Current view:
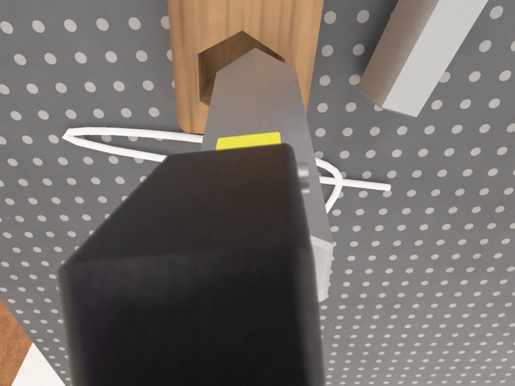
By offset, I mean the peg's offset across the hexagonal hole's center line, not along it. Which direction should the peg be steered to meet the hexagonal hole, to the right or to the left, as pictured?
It should be steered to the left.
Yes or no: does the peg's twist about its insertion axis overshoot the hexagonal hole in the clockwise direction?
No
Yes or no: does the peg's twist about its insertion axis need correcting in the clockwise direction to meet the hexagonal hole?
Yes
